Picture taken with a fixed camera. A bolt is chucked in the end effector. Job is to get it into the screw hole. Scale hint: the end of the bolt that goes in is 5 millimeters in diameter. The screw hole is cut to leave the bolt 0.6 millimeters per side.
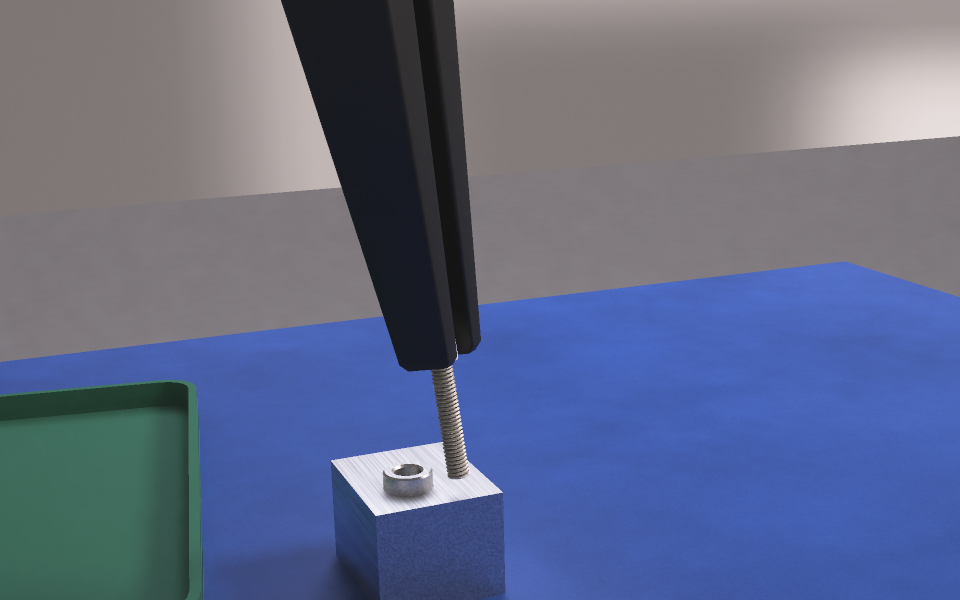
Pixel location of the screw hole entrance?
(407, 469)
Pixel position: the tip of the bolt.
(458, 475)
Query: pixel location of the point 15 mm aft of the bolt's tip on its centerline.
(448, 410)
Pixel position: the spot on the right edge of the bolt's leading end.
(469, 474)
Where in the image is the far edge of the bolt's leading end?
(458, 472)
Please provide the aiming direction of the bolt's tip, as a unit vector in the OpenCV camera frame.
[0.15, 0.97, 0.21]
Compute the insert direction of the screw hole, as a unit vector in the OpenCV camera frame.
[0.03, 0.97, 0.25]
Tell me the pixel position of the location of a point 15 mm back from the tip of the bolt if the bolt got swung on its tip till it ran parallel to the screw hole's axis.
(456, 410)
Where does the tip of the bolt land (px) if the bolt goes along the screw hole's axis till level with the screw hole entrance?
(458, 477)
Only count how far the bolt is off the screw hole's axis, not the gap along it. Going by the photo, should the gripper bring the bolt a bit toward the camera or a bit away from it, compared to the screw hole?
A bit away from the camera, 5.8 mm.
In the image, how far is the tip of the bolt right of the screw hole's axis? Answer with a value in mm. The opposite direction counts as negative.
11.2
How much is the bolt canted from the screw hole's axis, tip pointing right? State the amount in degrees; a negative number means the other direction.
7
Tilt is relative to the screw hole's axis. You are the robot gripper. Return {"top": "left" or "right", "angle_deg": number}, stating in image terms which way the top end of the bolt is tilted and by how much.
{"top": "left", "angle_deg": 7}
